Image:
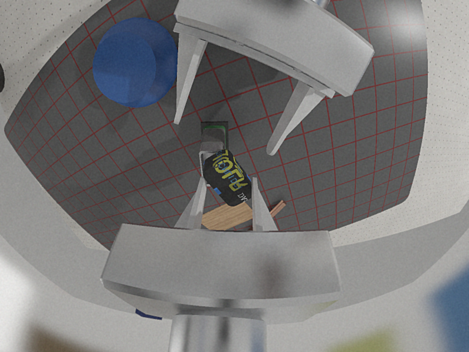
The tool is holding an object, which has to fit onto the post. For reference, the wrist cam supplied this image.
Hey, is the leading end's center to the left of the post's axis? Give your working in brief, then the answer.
Leading end at (228, 172), post at (211, 169)
Gap along the axis ≈ 1.7 mm
Pushed straight on, it lands at (228, 171)
Its miss has a component of 16.4 px right
Scale that way ≈ 1.19 px/mm
Offset = 16.4 / 1.19 = 13.8 mm
Final answer: no
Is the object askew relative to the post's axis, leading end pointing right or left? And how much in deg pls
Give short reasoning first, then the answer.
Leading end at (228, 172)
10 mm back along its center line: (229, 179)
If it were straight, that would be at (228, 180)
The difference has a component of 0.9 px right
At about 1.26 px/mm, that's 0.9 / 1.26 = 0.7 mm
Its back end leans asin(0.7 / 10) = 4° that way, so its leading end points left
Final answer: left, 4°
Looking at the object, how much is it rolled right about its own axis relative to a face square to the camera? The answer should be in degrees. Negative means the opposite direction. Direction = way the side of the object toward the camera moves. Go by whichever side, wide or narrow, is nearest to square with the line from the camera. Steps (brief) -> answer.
Across its leading end, its midline runs from (216, 179) to (240, 165)
Square to the camera, that would run from (213, 174) to (242, 170)
So it's rolled about 27° left
Final answer: -27
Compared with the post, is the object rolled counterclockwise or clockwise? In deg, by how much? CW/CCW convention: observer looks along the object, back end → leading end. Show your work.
Across its leading end, its midline runs from (216, 179) to (240, 165)
Matched to the post, that would run from (213, 173) to (242, 171)
So it's rolled about 31° counterclockwise
Final answer: counterclockwise, 31°
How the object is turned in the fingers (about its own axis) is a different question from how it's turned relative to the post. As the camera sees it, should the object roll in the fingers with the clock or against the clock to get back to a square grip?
with the clock
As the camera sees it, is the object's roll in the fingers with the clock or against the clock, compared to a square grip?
against the clock
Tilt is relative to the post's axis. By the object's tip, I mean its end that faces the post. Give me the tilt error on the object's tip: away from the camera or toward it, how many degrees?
Away from the camera, 4°
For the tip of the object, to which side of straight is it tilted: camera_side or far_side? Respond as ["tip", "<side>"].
["tip", "far_side"]
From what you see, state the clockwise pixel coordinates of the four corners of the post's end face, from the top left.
(198, 151), (222, 150), (223, 186), (203, 186)
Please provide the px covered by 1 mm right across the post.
1.2
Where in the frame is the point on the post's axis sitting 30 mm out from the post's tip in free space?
(208, 194)
